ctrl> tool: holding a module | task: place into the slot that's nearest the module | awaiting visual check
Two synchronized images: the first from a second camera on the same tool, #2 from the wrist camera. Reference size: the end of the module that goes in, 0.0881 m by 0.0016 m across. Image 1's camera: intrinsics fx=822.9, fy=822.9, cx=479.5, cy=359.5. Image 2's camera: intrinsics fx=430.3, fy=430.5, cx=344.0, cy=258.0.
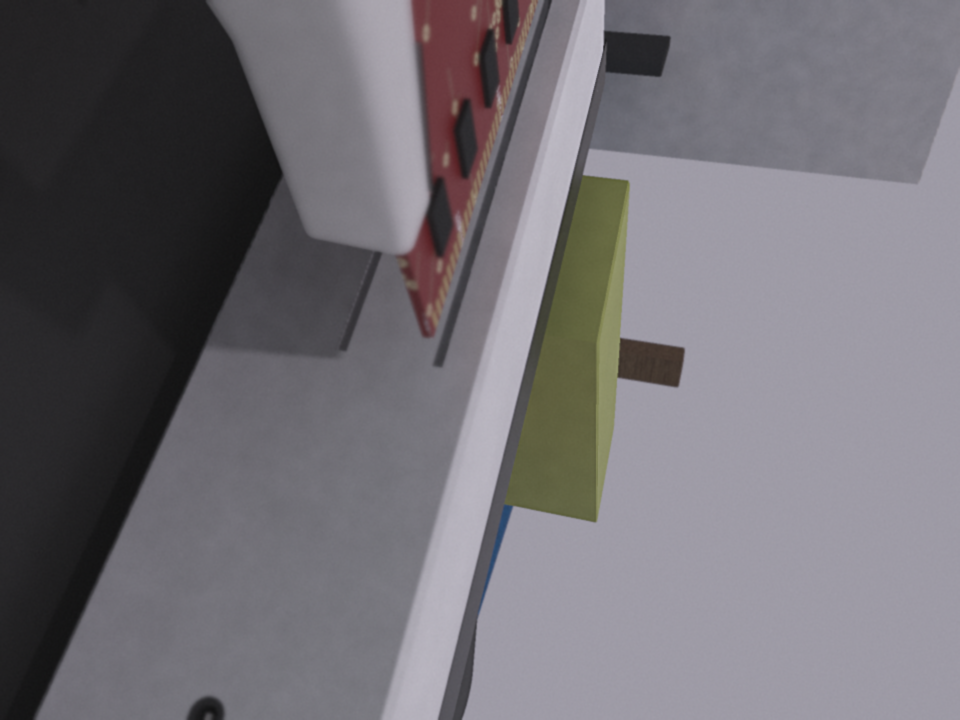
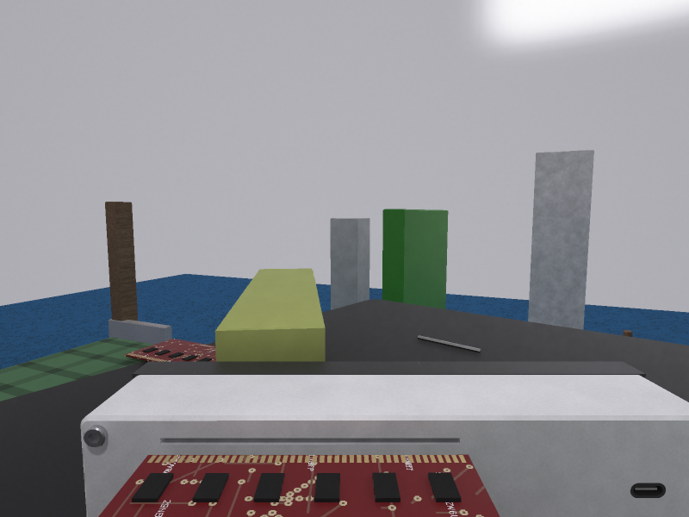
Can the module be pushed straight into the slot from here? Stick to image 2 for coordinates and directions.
Yes. It's lined up and straight, so slide it straight in.
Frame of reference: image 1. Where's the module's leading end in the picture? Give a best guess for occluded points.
x=498, y=114
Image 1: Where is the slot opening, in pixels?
x=502, y=149
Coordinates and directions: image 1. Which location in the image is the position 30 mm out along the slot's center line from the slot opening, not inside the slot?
x=485, y=1
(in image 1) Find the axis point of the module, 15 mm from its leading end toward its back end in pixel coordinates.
x=490, y=40
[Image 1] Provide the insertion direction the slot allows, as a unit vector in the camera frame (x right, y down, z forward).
[0.10, 0.48, 0.87]
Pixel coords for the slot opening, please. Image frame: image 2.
x=310, y=441
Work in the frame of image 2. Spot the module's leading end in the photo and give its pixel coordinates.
x=308, y=457
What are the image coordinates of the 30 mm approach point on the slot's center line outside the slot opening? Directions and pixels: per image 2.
x=299, y=511
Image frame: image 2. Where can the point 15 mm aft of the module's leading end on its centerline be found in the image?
x=303, y=492
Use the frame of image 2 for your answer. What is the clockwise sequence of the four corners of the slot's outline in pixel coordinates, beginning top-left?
x=166, y=438, x=453, y=438, x=453, y=444, x=166, y=444
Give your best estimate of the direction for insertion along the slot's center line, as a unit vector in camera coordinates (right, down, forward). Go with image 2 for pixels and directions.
[0.00, -0.11, 0.99]
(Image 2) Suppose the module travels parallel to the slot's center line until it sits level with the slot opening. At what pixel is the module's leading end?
x=310, y=441
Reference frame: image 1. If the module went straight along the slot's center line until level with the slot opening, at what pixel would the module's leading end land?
x=502, y=149
